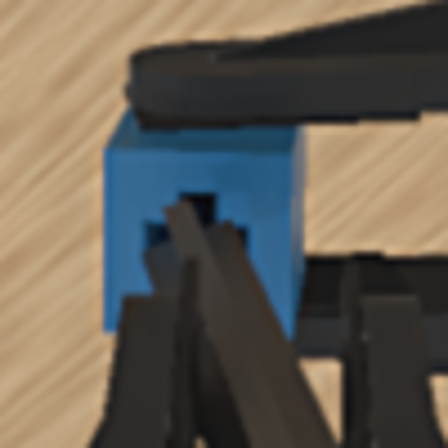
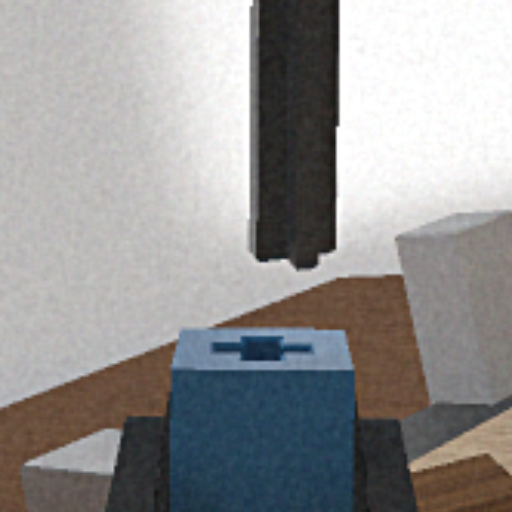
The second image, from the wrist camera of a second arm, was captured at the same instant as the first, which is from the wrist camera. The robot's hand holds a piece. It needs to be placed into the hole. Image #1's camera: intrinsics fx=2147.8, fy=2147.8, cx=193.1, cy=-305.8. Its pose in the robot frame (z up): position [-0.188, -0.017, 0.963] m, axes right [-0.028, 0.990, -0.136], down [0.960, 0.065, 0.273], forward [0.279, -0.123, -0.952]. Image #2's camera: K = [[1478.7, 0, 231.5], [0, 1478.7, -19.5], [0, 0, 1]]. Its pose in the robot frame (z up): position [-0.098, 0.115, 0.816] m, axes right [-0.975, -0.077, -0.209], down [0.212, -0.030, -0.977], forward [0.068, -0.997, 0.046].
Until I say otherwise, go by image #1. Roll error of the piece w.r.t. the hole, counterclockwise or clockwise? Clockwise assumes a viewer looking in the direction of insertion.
Counterclockwise
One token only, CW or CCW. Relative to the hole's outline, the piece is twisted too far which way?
CCW
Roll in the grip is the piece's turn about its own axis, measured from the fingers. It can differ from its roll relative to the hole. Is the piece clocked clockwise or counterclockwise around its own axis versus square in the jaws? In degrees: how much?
Counterclockwise, 18 degrees
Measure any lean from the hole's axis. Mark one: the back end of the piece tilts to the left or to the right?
right
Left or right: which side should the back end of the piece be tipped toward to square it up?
Left
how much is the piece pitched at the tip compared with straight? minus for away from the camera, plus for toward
-5°
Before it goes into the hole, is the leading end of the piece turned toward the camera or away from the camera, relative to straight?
away
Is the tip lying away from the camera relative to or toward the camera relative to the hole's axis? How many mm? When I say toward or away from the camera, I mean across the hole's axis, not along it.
Toward, 3.0 mm
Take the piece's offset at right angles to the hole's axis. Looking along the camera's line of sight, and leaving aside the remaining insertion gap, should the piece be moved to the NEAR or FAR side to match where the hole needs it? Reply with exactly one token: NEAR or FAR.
FAR
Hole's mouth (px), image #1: [197, 245]
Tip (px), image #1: [189, 245]
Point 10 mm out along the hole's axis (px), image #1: [185, 280]
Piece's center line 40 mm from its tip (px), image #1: [259, 421]
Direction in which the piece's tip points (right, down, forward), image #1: [-0.13, -0.06, 0.99]
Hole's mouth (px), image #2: [262, 348]
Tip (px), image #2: [292, 255]
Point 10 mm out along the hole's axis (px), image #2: [262, 250]
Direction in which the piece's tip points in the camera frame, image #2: [0.00, 0.98, 0.22]
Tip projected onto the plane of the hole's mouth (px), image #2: [291, 349]
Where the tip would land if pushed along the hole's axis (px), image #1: [200, 213]
